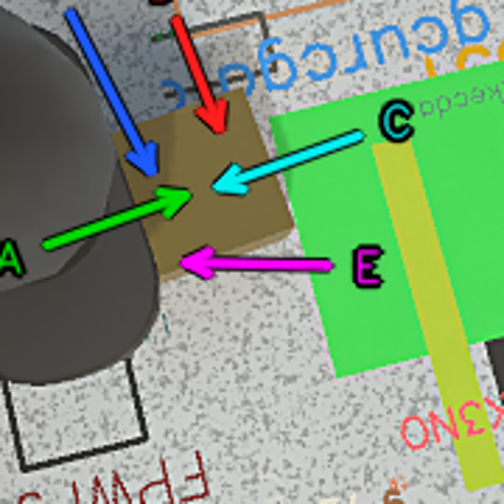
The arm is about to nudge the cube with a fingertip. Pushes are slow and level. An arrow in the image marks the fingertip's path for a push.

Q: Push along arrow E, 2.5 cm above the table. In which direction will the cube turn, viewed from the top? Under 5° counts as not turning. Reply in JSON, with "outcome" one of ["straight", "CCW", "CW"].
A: {"outcome": "CW"}
